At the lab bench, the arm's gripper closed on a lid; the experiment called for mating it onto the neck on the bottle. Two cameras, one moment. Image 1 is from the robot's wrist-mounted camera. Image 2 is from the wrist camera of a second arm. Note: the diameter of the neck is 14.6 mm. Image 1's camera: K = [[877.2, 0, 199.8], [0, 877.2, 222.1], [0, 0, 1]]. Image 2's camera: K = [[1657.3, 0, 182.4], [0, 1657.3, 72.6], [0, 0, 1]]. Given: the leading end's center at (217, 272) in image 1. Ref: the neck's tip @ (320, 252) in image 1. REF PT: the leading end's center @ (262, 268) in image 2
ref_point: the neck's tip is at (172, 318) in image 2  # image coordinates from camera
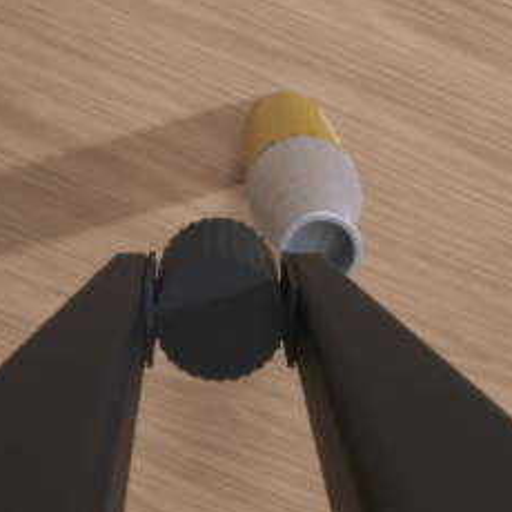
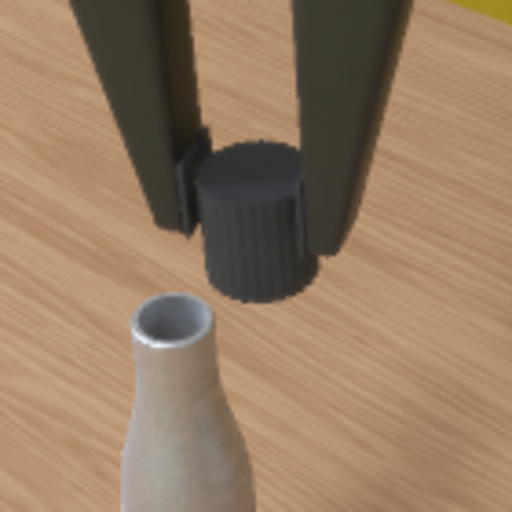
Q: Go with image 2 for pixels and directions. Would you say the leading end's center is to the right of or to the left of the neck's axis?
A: Right
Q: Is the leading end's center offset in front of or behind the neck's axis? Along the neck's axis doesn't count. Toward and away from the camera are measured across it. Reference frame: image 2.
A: In front
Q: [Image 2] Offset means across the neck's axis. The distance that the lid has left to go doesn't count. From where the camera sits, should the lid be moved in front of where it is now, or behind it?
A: behind
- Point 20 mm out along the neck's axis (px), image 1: (333, 292)
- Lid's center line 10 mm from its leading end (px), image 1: (218, 296)
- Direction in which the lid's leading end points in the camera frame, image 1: [0.00, -0.30, 0.95]
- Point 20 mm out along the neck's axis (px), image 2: (164, 226)
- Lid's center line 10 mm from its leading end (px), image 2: (258, 218)
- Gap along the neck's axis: 17.0 mm
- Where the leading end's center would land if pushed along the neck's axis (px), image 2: (266, 347)
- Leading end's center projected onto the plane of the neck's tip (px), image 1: (219, 240)
